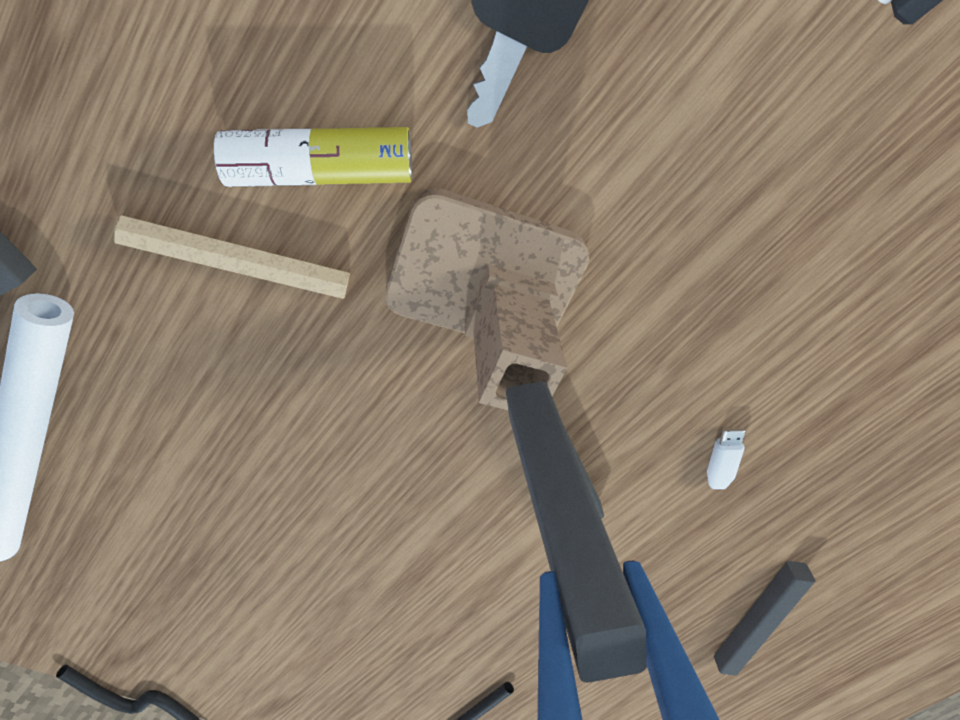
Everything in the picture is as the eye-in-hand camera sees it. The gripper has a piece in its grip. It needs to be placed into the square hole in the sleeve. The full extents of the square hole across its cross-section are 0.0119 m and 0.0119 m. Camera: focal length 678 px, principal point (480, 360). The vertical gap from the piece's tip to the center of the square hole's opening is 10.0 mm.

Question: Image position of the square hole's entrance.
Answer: (522, 385)

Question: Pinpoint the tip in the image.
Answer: (528, 402)

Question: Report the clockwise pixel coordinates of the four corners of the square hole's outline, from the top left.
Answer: (509, 362), (552, 373), (534, 407), (493, 397)

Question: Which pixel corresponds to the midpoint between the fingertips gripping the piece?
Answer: (589, 577)

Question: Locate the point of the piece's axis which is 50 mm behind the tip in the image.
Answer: (573, 539)

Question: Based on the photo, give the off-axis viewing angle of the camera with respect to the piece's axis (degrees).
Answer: 31°

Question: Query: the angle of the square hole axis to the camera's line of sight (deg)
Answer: 38°

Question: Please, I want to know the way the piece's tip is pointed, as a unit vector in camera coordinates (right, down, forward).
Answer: [-0.10, -0.44, 0.89]

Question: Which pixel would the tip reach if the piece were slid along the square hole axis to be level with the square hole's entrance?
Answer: (524, 378)

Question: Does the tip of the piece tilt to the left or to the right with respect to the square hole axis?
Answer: left

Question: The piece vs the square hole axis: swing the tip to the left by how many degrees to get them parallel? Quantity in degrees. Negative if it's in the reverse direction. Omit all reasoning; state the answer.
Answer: -4

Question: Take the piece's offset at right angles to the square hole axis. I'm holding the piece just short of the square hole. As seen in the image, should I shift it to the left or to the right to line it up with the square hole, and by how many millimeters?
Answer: To the left, 1 mm

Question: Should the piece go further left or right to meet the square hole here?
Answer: left

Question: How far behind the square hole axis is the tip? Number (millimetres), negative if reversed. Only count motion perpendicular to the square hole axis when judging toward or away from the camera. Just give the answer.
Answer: -2

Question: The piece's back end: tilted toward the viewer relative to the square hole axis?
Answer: yes

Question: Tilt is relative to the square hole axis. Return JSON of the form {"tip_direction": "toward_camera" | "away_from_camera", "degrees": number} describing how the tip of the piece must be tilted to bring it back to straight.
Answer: {"tip_direction": "toward_camera", "degrees": 8}

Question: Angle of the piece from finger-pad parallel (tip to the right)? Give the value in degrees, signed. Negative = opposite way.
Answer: -3

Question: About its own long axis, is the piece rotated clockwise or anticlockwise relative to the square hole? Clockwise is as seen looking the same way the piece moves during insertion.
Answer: anticlockwise

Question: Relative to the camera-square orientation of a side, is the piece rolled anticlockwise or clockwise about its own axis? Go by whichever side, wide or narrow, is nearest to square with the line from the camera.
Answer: clockwise

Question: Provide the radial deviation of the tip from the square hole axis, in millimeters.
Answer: 2 mm
